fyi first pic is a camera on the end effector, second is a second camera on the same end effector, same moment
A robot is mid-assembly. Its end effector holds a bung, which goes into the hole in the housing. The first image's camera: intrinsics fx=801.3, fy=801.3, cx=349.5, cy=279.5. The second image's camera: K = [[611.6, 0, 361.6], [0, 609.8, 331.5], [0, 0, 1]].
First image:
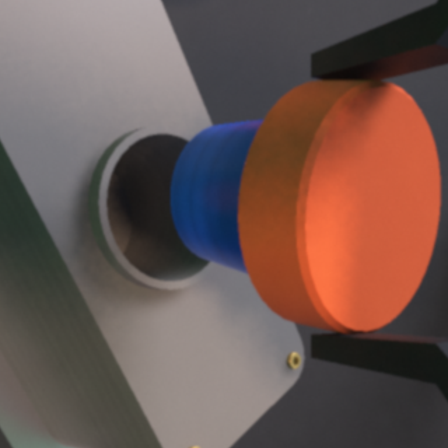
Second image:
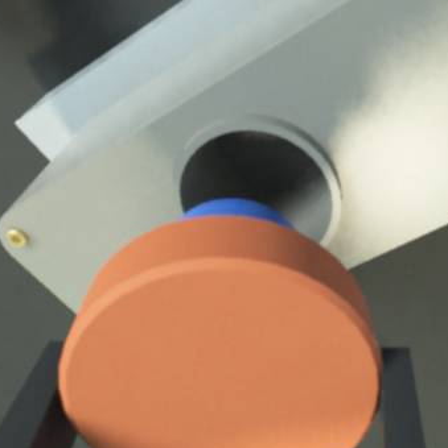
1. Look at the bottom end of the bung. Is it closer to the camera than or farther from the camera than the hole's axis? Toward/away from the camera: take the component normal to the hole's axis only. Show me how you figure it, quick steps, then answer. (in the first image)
The first image: leading end at (221, 193), hole at (170, 207)
The second image: leading end at (236, 265), hole at (256, 204)
Let g be the gap along the axis, d the offset away from the first image's camera, and s the offset downward in the first image
s ≈ -1.8 mm
In the first image it looks 10.0 mm out along the axis: 0.62 g + 0.79 d + 0.01 s = 10.0
In the second image it looks 12.0 mm out along the axis: 0.51 g - 0.77 d - 0.39 s = 12.0
Solving: g = 18.9 mm, d = -2.2 mm
So: Closer
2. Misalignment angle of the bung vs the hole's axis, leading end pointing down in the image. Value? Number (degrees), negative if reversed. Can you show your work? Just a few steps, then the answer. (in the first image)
Leading end at (221, 193)
30 mm back along its center line: (346, 207)
If it were straight, that would be at (338, 181)
The difference has a component of 26.6 px down in the image
At about 5.82 px/mm, that's 26.6 / 5.82 = 4.6 mm
Its back end leans asin(4.6 / 30) = 9° that way, so its leading end points up in the image
So: -9
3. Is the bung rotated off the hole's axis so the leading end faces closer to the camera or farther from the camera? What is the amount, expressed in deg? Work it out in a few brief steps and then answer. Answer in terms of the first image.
If it were straight, the bung would be seen about 42° from end-on
It's seen about 46° from end-on
Its back end leans 46 - 42 = 4° farther from the camera, so its leading end points closer to the camera
So: Closer, 4°
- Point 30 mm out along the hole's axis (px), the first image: (270, 198)
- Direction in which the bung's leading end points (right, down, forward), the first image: [-0.81, -0.14, 0.56]
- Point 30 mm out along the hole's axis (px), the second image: (233, 291)
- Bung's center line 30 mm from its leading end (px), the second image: (230, 367)
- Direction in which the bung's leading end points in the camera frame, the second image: [-0.14, -0.58, 0.80]
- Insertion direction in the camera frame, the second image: [0.00, -0.65, 0.76]
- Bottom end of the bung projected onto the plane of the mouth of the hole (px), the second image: (250, 214)
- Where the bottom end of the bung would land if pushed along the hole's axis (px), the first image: (161, 200)
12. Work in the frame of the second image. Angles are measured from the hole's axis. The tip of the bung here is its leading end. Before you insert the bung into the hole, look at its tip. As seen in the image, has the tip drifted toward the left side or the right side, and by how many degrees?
The left side, 6 degrees
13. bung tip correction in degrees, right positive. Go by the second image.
6
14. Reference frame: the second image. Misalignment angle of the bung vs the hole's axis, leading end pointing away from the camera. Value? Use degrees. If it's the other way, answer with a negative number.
+7
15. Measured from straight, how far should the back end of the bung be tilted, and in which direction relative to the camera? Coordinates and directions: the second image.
7°, away from the camera
